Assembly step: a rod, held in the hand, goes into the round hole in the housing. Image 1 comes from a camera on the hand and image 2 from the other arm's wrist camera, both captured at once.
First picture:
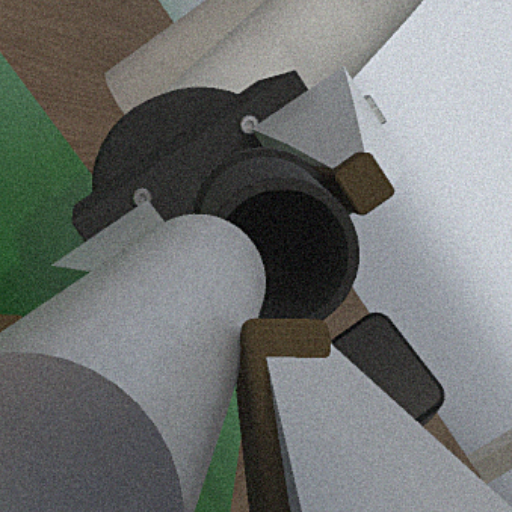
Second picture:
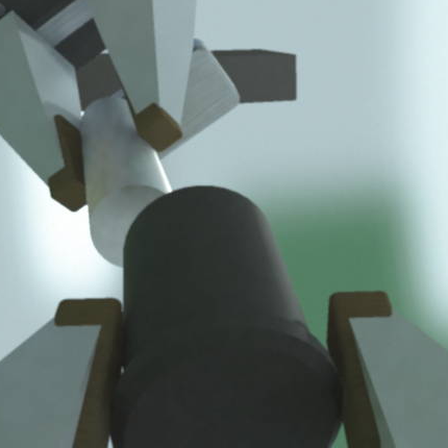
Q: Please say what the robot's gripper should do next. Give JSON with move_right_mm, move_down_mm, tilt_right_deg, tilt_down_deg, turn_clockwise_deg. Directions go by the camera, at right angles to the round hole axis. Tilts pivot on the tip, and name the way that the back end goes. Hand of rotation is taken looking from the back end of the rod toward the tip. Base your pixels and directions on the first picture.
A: {"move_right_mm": 14.1, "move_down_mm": 1.5, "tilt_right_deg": 7, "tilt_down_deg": 3, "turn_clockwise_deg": 0}
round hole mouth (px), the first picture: (281, 255)
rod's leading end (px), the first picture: (197, 281)
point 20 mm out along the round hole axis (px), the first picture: (293, 280)
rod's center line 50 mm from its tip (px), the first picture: (133, 366)
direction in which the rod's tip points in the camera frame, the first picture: [0.08, -0.06, 1.00]
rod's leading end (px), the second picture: (136, 227)
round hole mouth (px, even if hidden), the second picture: (200, 252)
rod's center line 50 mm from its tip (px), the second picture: (119, 159)
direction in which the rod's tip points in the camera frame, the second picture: [0.29, 0.33, -0.90]
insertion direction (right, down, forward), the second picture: [0.21, 0.44, -0.87]
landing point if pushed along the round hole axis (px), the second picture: (139, 301)
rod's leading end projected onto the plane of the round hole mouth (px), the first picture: (196, 247)

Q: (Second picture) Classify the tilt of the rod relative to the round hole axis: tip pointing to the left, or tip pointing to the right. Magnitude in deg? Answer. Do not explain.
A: right, 5°

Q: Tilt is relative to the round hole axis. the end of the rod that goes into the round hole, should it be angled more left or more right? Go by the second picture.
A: left
